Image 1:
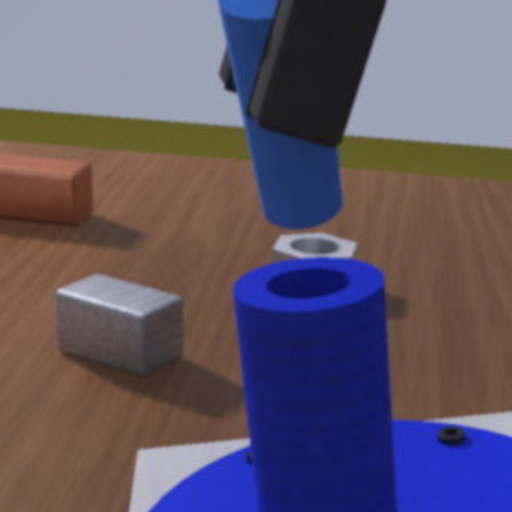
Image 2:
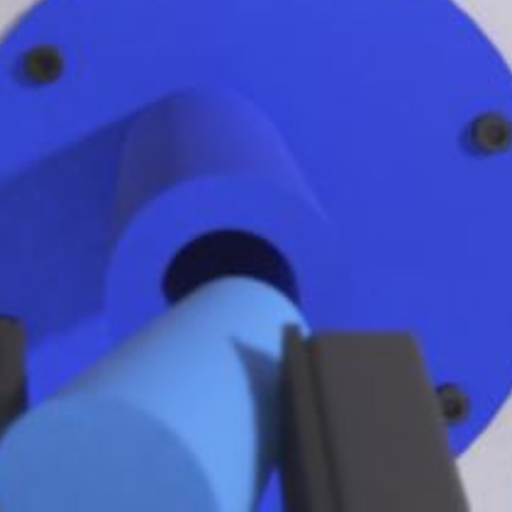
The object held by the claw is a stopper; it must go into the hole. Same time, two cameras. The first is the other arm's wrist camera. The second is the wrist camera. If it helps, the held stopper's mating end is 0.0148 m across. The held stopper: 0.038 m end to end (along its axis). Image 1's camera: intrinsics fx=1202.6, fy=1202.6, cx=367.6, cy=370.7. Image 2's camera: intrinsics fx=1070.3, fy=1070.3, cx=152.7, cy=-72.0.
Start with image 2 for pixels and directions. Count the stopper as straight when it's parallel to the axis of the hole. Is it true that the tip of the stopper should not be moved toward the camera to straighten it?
No

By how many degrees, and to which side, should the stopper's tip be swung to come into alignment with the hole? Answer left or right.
16 degrees, left
